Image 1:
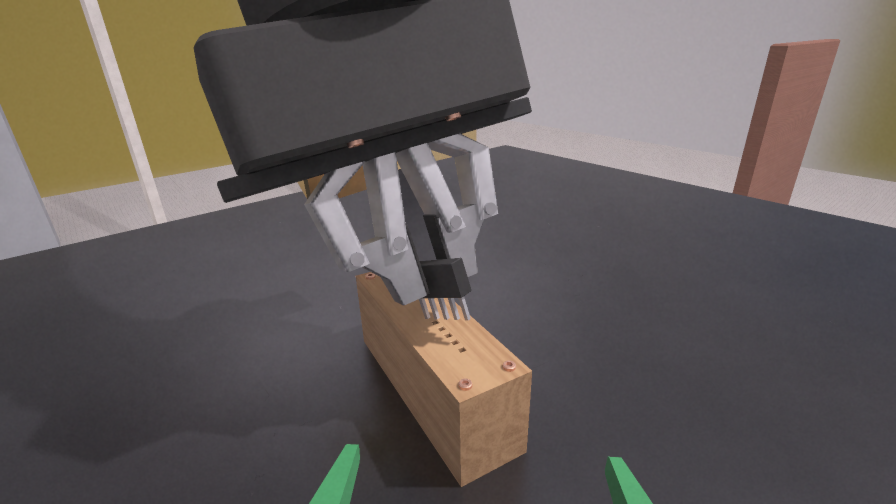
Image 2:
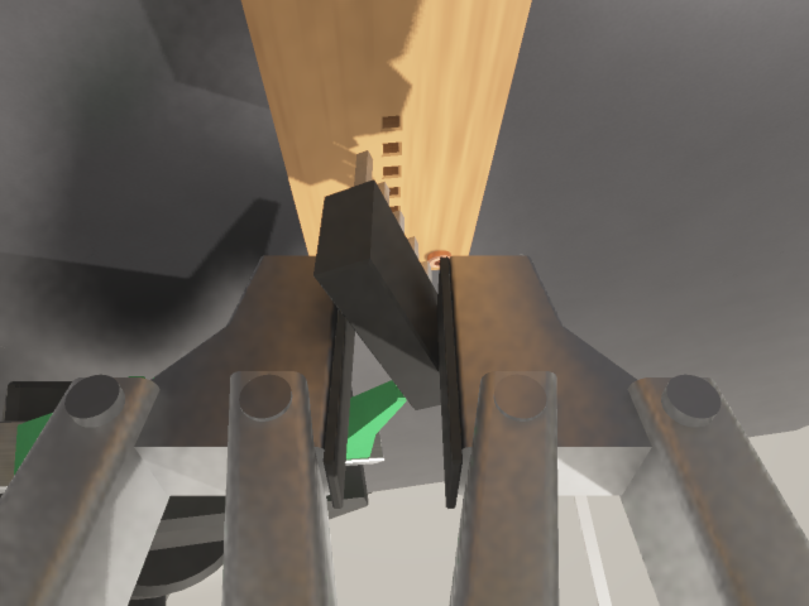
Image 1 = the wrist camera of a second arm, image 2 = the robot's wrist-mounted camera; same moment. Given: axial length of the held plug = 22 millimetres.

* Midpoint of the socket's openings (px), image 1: [447, 335]
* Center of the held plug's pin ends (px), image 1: [447, 318]
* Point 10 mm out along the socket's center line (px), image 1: [447, 312]
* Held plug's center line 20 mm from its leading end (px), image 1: [431, 269]
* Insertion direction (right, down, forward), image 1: [0.02, 0.90, 0.44]
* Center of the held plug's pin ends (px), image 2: [397, 215]
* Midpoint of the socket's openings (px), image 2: [391, 172]
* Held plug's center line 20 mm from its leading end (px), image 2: [395, 330]
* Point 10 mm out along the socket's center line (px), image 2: [399, 234]
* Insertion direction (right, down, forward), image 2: [-0.12, -0.91, 0.39]
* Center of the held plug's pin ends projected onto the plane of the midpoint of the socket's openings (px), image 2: [391, 171]
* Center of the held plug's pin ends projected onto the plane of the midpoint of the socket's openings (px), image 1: [447, 334]
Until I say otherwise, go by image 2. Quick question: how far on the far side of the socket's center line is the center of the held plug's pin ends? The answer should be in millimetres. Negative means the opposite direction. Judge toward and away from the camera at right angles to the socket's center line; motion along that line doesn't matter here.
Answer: -0.3
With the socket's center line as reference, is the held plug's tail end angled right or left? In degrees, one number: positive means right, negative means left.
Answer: -5.5
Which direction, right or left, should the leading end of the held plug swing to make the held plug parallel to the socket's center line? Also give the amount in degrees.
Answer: Left, 5.5 deg
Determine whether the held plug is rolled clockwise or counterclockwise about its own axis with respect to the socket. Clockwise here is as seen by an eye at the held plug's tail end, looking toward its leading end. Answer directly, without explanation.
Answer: Counterclockwise
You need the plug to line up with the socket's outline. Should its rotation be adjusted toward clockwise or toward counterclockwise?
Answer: It should be adjusted toward clockwise.
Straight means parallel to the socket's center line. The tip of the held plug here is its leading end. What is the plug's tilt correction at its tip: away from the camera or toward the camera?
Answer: The tip needs 19.1° toward the camera.
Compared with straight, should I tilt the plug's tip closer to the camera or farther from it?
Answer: Closer to the camera.
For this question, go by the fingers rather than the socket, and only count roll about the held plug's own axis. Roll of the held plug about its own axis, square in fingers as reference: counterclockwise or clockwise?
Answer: Counterclockwise
